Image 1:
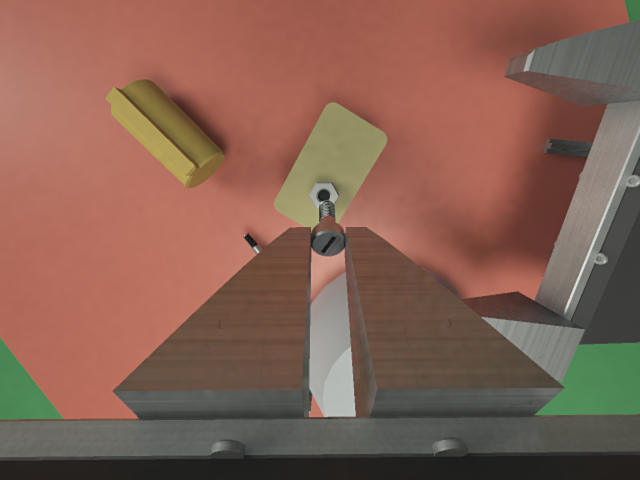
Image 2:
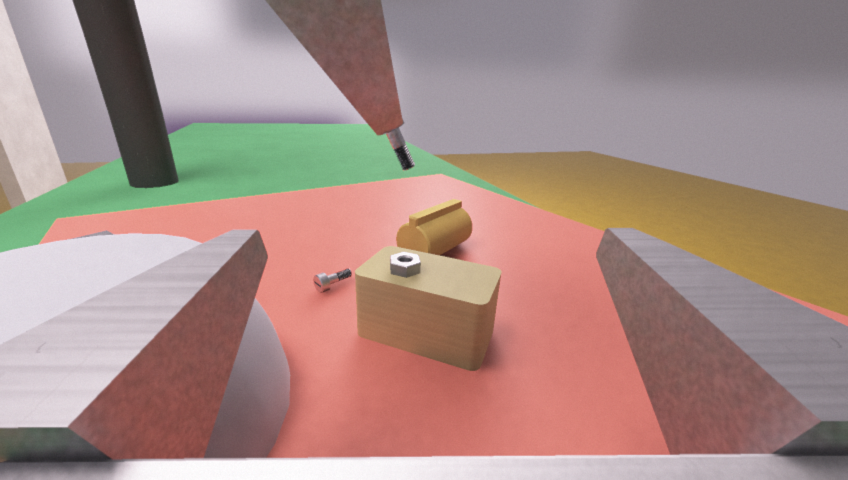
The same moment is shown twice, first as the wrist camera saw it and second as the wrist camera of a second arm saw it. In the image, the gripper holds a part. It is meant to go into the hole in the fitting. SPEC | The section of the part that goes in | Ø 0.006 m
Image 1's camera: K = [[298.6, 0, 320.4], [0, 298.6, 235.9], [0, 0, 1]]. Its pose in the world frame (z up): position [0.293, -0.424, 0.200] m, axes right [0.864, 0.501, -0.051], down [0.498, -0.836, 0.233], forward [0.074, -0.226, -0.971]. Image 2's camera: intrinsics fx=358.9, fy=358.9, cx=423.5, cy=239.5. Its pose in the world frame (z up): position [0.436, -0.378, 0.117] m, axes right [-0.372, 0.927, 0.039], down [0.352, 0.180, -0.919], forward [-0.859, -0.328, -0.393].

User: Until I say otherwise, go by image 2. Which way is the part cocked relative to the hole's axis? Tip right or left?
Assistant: right
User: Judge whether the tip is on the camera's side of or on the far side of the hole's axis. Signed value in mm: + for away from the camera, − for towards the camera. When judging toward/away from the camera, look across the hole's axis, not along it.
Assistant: -3
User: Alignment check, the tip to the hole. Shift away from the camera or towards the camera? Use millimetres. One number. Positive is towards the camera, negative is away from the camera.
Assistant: -3
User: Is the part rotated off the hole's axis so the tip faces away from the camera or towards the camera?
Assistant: away
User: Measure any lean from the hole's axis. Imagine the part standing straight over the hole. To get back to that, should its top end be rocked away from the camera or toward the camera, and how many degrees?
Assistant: Away from the camera, 6 degrees.
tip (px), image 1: [326, 206]
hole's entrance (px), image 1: [324, 196]
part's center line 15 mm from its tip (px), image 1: [327, 230]
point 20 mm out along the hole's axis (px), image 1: [322, 200]
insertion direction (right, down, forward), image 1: [0.05, -0.23, 0.97]
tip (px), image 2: [409, 167]
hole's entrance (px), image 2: [405, 258]
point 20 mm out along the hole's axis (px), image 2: [405, 219]
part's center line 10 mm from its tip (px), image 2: [399, 145]
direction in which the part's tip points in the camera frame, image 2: [0.39, 0.80, 0.47]
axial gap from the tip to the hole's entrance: 44 mm
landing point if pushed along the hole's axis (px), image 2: [406, 261]
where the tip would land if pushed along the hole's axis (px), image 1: [329, 195]
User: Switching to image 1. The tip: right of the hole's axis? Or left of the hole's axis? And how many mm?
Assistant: 3 mm right
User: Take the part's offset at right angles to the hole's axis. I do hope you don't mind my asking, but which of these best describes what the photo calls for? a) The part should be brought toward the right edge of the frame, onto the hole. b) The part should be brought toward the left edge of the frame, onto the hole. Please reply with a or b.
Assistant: b
